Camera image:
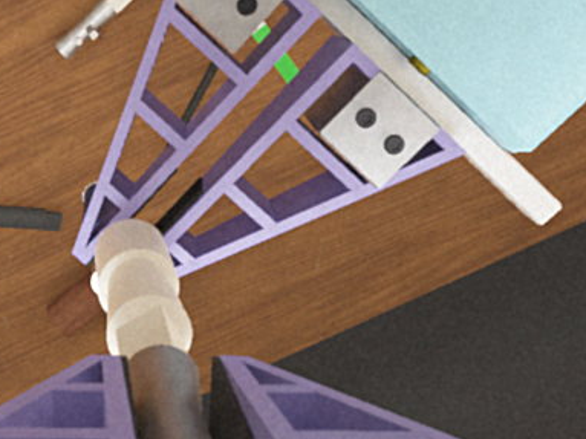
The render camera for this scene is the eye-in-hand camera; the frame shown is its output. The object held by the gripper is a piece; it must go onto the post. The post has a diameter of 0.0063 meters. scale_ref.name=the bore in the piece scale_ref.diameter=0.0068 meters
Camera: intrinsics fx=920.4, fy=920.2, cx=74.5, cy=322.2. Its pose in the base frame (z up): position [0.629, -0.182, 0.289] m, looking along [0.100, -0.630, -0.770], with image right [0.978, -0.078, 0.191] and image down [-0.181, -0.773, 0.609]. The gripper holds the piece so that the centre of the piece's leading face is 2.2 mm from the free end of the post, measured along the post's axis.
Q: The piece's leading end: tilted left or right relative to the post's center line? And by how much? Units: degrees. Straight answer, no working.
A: 1 degree left
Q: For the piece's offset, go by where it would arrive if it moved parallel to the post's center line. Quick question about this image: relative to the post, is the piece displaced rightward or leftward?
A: It's displaced rightward.
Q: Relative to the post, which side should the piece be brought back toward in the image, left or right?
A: Left
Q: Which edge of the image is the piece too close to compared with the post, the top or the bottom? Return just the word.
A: top
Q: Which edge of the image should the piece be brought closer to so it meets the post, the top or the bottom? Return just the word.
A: bottom
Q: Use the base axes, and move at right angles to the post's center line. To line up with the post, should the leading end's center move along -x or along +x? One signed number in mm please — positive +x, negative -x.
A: -6.0
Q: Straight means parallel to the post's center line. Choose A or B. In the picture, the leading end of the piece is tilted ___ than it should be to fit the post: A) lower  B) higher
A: B
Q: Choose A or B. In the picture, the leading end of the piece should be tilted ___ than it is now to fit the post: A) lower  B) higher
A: A
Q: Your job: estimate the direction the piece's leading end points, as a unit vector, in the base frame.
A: [0.15, -0.32, -0.94]
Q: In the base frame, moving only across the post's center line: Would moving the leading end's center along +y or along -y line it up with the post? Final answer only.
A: -y
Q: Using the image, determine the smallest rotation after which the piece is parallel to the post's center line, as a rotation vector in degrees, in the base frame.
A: [-4, -1, 0]
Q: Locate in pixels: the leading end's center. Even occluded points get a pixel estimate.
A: (130, 253)
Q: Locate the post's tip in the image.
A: (106, 281)
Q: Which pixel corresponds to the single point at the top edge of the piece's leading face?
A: (131, 218)
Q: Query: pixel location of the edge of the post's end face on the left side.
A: (92, 281)
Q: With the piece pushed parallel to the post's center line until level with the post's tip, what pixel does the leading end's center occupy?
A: (130, 251)
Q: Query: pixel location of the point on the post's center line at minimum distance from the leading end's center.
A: (106, 284)
